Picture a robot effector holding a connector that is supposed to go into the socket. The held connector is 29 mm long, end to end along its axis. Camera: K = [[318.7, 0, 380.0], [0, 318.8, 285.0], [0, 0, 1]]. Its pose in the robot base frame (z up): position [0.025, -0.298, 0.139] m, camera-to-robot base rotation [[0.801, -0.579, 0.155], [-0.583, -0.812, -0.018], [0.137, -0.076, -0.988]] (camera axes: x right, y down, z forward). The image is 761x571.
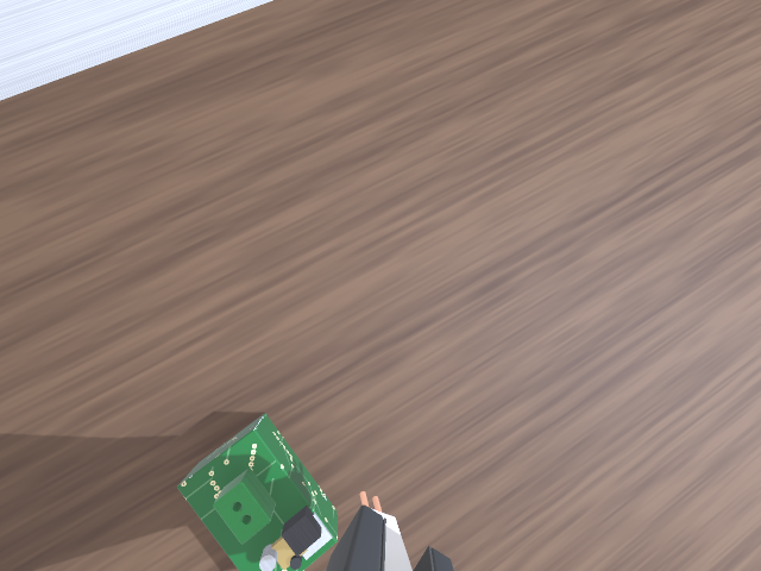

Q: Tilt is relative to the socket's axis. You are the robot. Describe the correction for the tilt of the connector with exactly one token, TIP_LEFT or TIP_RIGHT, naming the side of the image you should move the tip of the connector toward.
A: TIP_RIGHT

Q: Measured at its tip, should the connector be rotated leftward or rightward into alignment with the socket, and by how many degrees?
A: Rightward, 9°

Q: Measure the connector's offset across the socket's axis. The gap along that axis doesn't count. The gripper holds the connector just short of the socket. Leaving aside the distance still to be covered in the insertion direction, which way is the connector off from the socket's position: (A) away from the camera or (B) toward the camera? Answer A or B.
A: B

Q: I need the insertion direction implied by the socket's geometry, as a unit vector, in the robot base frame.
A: [0.00, 0.00, -1.00]

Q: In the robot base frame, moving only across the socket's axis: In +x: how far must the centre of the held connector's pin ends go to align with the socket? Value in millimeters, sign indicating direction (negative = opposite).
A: -34.4

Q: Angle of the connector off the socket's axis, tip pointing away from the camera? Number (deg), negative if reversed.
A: -14

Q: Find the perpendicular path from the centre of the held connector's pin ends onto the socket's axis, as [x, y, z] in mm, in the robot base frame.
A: [-34.4, 21.6, 0.0]

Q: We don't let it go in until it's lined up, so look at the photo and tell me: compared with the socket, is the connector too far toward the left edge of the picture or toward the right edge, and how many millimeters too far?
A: Toward the right edge, 39.7 mm

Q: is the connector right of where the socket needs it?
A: yes

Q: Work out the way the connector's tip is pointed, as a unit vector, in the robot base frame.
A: [0.06, 0.28, -0.96]

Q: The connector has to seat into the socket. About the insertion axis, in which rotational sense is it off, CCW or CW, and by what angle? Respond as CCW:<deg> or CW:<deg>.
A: CCW:23

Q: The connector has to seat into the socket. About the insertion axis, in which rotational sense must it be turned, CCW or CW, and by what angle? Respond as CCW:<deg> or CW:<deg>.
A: CW:23
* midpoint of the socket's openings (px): (241, 513)
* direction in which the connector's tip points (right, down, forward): [-0.25, -0.19, 0.95]
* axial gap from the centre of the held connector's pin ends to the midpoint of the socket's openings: 1.0 mm
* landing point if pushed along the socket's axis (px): (368, 494)
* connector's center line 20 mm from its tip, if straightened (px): (376, 539)
